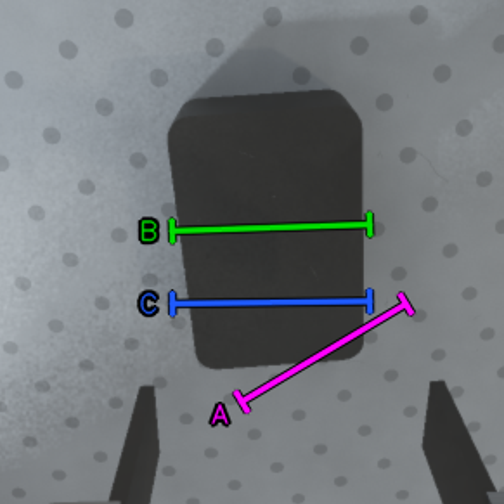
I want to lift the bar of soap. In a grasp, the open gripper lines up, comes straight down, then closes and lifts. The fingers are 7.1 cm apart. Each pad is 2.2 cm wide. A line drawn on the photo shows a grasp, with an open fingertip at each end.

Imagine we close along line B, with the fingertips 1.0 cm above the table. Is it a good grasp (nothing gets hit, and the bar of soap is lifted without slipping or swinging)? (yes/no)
yes
